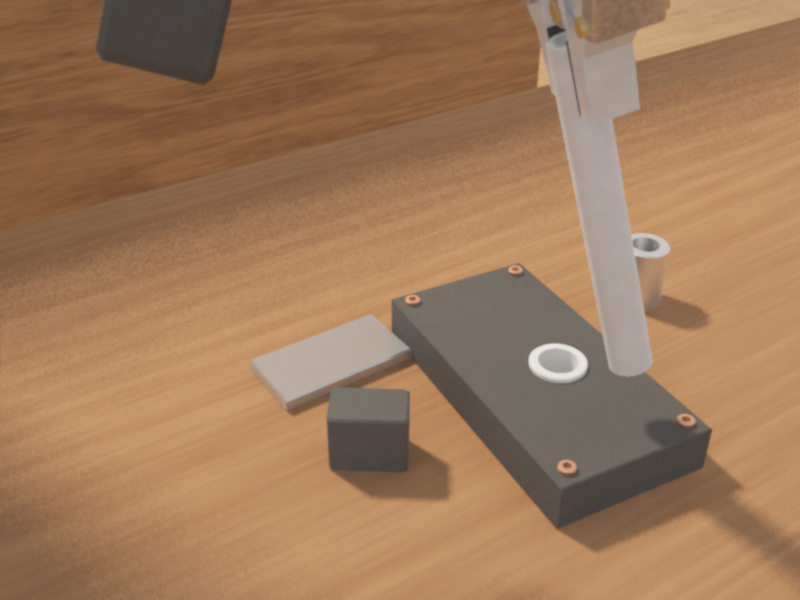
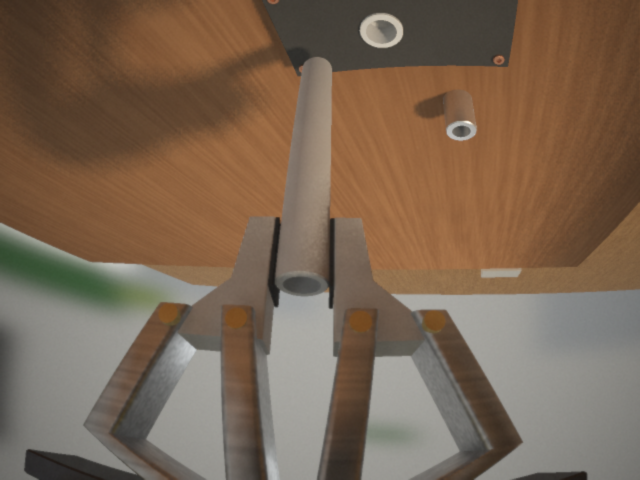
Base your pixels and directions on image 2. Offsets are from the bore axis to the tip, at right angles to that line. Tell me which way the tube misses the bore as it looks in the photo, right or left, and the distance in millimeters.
Left, 25 millimeters

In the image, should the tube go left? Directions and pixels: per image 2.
No

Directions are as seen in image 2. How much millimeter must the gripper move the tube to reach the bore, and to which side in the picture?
25 mm to the right

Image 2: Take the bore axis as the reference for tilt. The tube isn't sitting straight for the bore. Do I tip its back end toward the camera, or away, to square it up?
Away

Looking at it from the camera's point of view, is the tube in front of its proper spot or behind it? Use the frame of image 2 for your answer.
behind

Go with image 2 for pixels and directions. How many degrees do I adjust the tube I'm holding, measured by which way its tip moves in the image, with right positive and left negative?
5°
